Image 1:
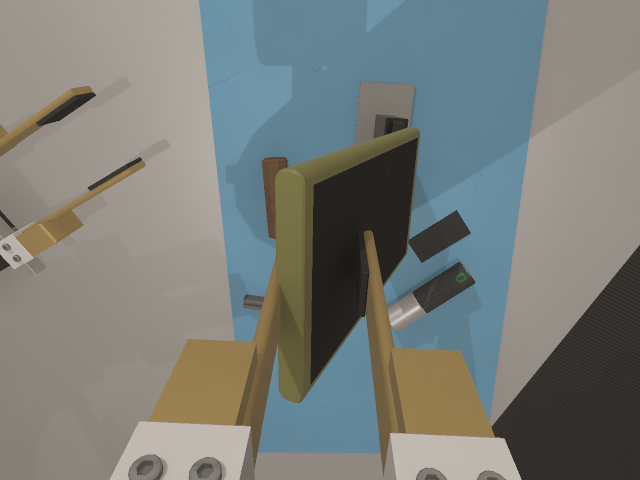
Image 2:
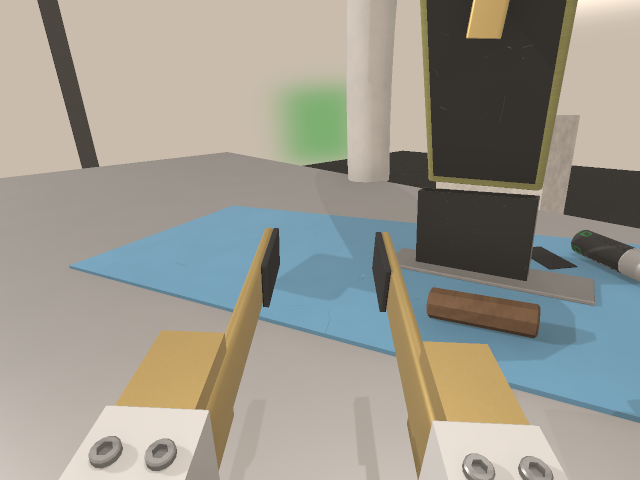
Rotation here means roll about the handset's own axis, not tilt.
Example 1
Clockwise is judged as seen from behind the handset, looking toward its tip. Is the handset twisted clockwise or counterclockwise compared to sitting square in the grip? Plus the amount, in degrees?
0°

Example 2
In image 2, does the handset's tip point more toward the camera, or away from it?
away
